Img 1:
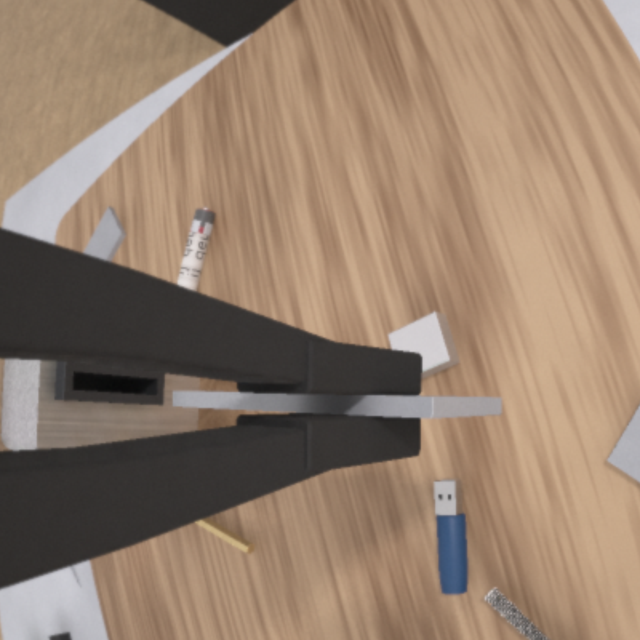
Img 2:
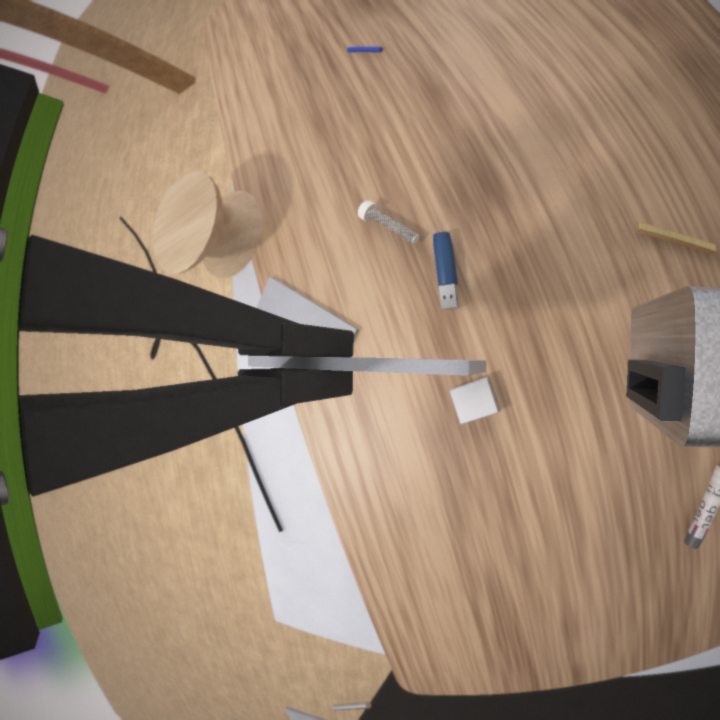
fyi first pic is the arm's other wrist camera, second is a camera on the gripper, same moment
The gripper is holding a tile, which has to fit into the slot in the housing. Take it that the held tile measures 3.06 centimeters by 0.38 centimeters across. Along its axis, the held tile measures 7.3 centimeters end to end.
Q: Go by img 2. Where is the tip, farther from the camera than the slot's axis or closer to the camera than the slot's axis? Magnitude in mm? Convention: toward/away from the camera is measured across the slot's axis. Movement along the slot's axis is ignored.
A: Farther, 2.9 mm
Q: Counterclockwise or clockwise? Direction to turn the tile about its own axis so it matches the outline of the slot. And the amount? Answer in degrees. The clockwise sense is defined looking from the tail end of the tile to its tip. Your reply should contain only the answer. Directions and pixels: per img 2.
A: Clockwise, 3 degrees
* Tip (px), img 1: [218, 398]
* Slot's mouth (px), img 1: [117, 384]
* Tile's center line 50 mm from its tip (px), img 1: [373, 403]
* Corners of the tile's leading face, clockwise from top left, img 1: [172, 390], [259, 392], [258, 405], [171, 406]
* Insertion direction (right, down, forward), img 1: [-0.87, -0.02, 0.49]
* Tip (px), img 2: [479, 366]
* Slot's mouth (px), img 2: [641, 384]
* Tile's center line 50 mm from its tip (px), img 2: [329, 362]
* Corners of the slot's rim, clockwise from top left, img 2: [629, 370], [658, 380], [656, 404], [628, 388]
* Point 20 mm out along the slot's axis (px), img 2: [572, 383]
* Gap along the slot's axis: 46.9 mm
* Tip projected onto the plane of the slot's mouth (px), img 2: [639, 371]
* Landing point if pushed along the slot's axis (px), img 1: [124, 395]
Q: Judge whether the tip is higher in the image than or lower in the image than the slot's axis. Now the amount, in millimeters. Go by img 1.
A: Lower, 3.6 mm
